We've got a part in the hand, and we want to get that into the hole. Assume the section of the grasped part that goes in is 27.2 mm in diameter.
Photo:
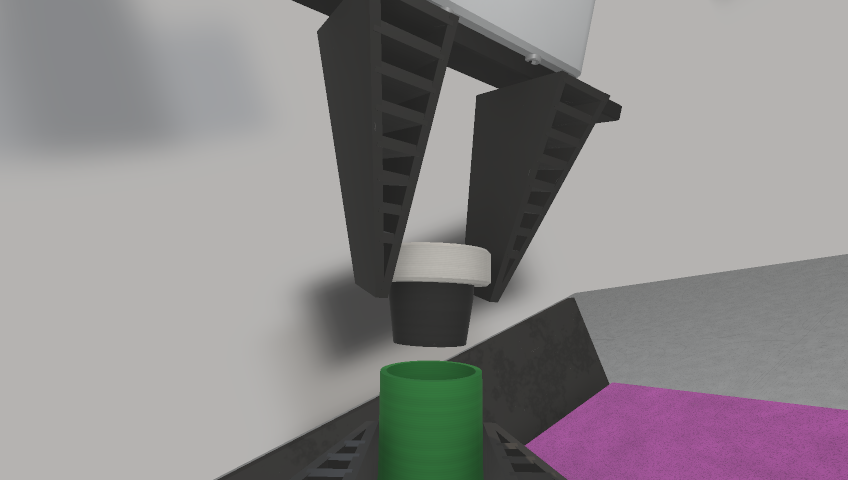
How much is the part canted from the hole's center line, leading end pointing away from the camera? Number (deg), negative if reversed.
-2
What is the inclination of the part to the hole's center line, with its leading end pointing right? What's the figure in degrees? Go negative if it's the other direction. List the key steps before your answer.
Leading end at [429, 342]
20 mm back along its center line: [431, 279]
If it were straight, that would be at [430, 279]
The difference has a component of 1.5 px right
At about 3.09 px/mm, that's 1.5 / 3.09 = 0.5 mm
Its rear end leans asin(0.5 / 20) = 1° that way, so its leading end points left
So: -1
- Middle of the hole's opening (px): [431, 369]
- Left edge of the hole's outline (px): [386, 369]
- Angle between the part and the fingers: 15°
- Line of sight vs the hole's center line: 79°
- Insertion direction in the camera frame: [-0.01, 0.99, -0.13]
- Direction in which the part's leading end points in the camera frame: [-0.03, 0.99, -0.16]
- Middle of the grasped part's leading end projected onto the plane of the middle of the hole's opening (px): [429, 368]
